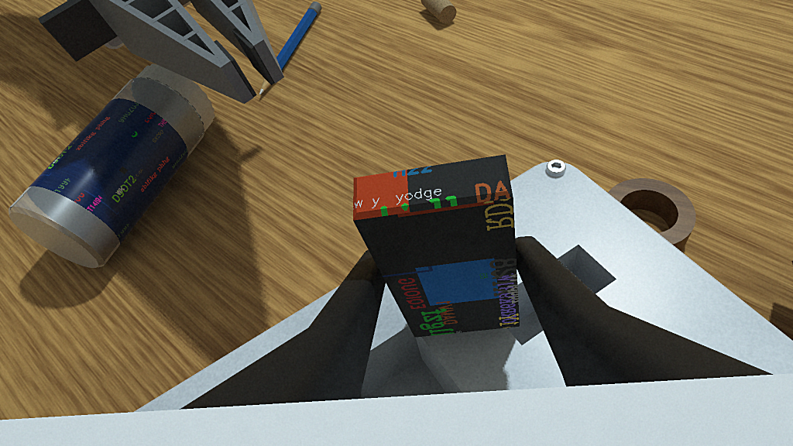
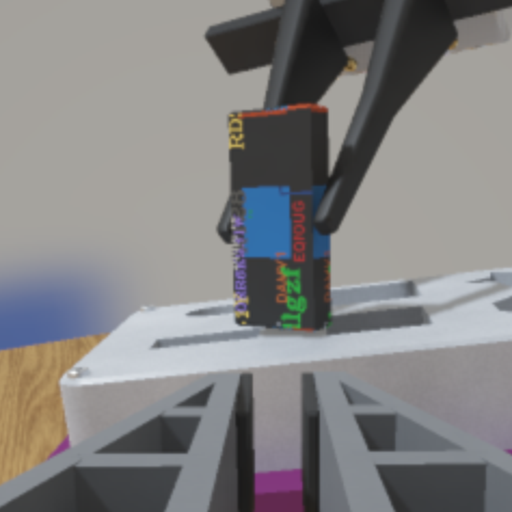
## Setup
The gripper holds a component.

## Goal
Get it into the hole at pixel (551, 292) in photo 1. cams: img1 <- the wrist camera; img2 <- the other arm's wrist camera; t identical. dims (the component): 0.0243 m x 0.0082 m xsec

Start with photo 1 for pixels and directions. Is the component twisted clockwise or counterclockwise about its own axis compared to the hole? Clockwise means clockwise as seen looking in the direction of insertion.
Clockwise
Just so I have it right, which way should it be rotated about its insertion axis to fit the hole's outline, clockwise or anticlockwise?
Anticlockwise
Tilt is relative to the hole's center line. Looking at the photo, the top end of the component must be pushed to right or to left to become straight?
right
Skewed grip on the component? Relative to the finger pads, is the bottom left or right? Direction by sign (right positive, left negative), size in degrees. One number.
4.8
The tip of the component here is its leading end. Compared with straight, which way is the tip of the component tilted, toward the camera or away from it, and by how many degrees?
Away from the camera, 5.2°
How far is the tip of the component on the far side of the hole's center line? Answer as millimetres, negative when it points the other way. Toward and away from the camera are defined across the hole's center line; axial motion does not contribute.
-9.0
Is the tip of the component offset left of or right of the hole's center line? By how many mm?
Left, 20.1 mm
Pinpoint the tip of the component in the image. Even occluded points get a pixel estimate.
(464, 316)
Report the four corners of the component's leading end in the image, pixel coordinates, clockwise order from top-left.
(416, 309), (511, 298), (515, 324), (418, 334)
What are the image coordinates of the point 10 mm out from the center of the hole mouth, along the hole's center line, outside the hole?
(554, 270)
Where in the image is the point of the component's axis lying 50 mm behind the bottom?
(432, 199)
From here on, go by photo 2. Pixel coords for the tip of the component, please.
(282, 326)
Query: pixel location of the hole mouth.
(205, 338)
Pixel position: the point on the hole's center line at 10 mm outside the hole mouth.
(200, 301)
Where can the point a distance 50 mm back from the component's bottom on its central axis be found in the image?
(277, 126)
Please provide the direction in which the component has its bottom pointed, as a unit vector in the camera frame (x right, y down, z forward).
[0.03, 0.98, 0.17]
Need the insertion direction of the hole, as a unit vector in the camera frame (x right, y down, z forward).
[0.13, 0.97, 0.20]
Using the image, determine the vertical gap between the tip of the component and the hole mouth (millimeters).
2.1 mm
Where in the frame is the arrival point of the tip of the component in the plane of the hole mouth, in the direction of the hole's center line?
(283, 334)
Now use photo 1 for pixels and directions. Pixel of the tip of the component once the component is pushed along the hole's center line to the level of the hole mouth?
(465, 320)
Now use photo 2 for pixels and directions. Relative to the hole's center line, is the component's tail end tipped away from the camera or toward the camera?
Away
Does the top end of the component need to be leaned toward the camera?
Yes
